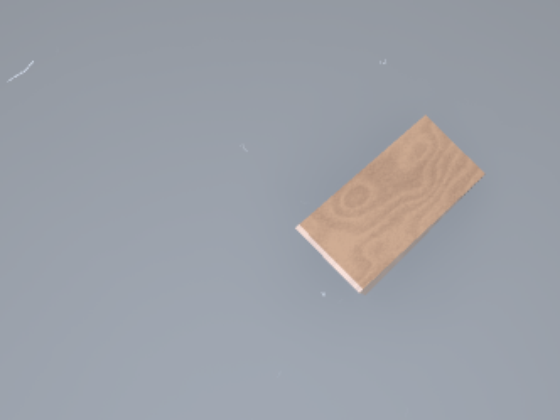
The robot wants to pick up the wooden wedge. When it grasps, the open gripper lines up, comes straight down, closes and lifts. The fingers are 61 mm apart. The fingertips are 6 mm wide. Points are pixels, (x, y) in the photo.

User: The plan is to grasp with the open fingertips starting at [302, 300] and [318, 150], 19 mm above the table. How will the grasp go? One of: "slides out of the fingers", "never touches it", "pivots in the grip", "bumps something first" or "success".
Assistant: slides out of the fingers
